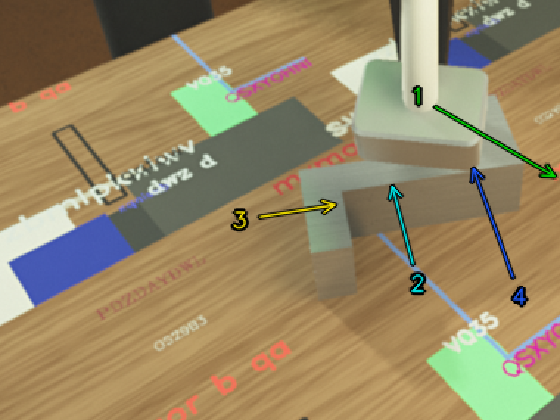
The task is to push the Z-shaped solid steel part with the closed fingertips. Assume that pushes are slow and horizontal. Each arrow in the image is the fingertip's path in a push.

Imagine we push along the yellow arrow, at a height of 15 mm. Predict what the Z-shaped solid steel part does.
It slides along with almost no turn.
